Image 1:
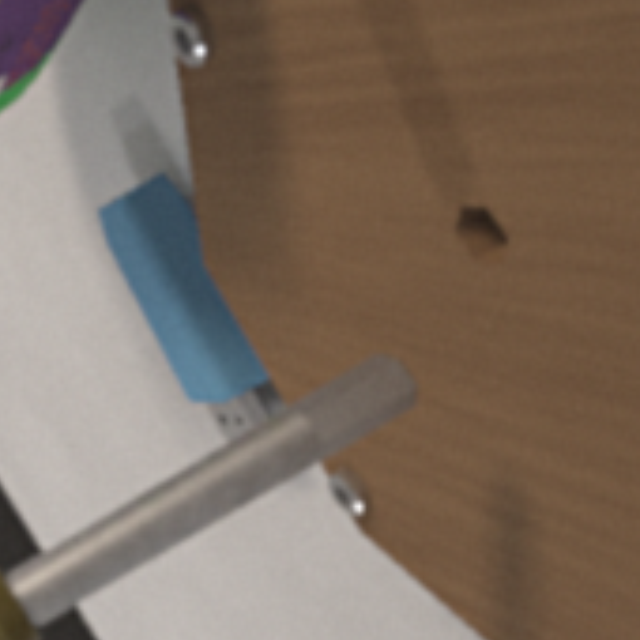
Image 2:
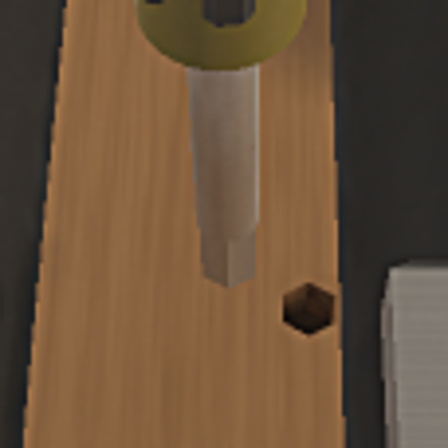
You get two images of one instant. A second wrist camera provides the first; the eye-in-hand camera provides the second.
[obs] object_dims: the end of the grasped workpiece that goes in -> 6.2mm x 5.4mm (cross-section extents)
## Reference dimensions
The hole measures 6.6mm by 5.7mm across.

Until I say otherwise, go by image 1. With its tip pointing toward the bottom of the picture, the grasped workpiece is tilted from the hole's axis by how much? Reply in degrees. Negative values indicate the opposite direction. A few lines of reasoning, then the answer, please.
Tip at (400, 377)
30 mm back along its center line: (119, 543)
If it were straight, that would be at (119, 537)
The difference has a component of 5.6 px toward the bottom of the picture
At about 10.11 px/mm, that's 5.6 / 10.11 = 0.6 mm
Its rear end leans asin(0.6 / 30) = 1° that way, so its tip points toward the top of the picture
Answer: -1

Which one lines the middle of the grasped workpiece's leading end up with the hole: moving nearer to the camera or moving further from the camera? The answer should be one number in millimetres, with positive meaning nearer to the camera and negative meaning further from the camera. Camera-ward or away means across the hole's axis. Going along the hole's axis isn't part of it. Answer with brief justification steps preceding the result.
Image 1: tip at (400, 377), hole at (481, 235)
Image 2: tip at (229, 264), hole at (309, 309)
Let g be the gap along the axis, d the offset away from image 1's camera, and s the offset downward in image 1
s ≈ 7.7 mm
In image 1 it looks 11.1 mm out along the axis: 0.86 g + 0.51 d - 0.02 s = 11.1
In image 2 it looks -8.8 mm across the axis (right is positive): -0.62 d - 0.79 s = -8.8
Solving: g = 10.5 mm, d = 4.4 mm
Answer: +4.4

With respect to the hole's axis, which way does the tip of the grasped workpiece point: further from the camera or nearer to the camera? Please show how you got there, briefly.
If it were straight, the grasped workpiece would be seen about 64° from end-on
It's seen about 68° from end-on
Its rear end leans 68 - 64 = 4° further from the camera, so its tip points nearer to the camera
Answer: nearer

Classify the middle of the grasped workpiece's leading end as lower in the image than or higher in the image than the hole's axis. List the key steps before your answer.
Tip at (400, 377), hole at (481, 235)
Gap along the axis ≈ 10.5 mm
Pushed straight in, it lands at (502, 319)
Its miss has a component of 83.4 px toward the bottom of the picture
Scale that way ≈ 10.8 px/mm
Offset = 83.4 / 10.8 = 7.7 mm
Answer: lower
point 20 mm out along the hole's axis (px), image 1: (282, 350)
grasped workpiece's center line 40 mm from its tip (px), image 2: (221, 33)
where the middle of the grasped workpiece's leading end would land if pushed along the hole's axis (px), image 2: (225, 306)
